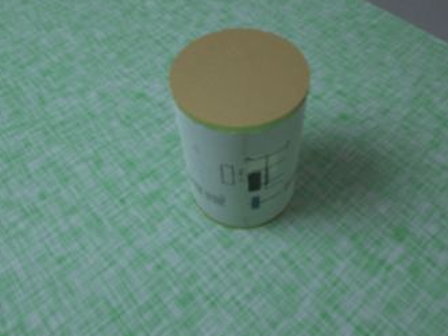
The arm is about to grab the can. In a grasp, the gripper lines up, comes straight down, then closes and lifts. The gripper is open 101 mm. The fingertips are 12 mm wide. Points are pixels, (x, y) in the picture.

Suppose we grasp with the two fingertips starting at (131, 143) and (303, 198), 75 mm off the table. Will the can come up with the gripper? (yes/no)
no
